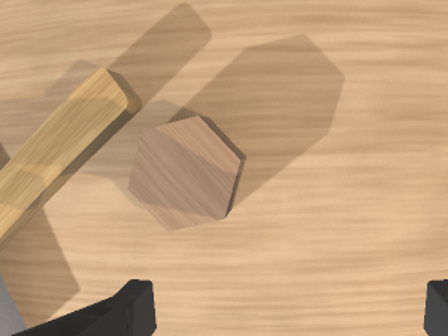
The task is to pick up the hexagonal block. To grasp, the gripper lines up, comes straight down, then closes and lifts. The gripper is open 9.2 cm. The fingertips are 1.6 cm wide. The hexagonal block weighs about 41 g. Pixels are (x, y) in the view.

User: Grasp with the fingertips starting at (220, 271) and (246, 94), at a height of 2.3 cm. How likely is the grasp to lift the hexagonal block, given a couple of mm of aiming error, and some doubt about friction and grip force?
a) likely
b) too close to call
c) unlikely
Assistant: b
